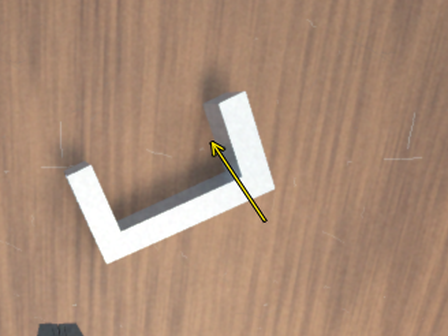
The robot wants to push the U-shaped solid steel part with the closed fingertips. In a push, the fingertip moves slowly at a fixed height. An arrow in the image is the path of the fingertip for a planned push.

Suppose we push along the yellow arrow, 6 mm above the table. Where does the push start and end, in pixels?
From (264, 220) to (212, 143)

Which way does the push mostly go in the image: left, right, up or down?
up

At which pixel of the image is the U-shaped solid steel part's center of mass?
(170, 192)

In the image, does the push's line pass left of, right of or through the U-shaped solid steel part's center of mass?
Right of it

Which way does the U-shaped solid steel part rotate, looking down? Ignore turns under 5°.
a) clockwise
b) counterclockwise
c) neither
b
